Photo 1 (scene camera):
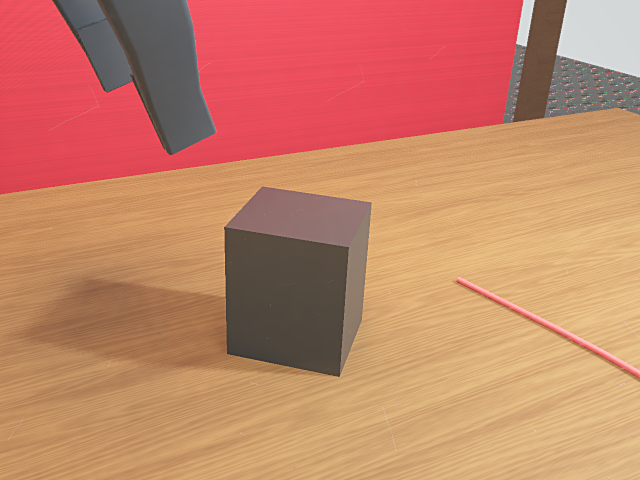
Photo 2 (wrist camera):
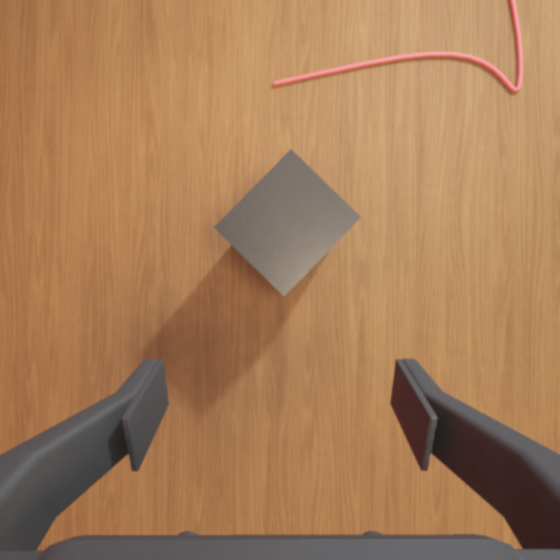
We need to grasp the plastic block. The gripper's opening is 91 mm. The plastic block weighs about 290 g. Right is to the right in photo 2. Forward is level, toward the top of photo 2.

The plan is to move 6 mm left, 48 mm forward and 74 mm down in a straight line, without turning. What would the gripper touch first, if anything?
Nothing
